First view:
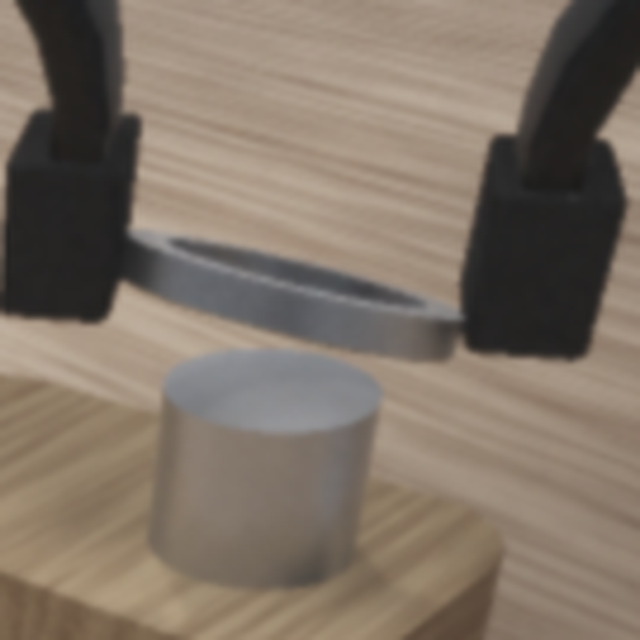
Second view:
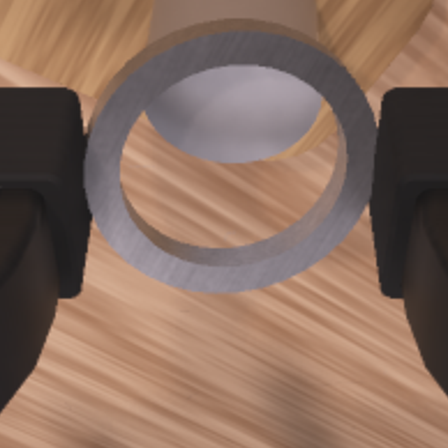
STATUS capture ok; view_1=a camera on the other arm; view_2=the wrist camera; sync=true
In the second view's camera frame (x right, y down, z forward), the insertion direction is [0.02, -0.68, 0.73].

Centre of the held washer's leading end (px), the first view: (281, 316)
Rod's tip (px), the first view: (271, 388)
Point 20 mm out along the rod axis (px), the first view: (301, 177)
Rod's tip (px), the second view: (231, 96)
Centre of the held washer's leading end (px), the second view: (229, 154)
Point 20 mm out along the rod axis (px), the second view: (226, 217)
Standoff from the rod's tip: 7.9 mm
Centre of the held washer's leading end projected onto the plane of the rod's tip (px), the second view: (231, 110)
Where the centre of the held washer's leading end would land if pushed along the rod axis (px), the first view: (270, 396)
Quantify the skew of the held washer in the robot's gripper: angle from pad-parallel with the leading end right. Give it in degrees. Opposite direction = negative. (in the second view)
-9
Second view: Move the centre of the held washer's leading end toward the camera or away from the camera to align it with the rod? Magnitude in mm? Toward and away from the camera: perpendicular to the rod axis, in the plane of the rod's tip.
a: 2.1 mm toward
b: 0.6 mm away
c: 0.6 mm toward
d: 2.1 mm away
a
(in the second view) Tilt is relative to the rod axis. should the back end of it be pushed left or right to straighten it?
left
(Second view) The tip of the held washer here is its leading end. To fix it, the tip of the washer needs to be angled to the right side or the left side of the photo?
It needs to be angled to the right side.
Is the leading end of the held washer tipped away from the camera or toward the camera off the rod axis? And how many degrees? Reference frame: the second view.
Away, 14 deg
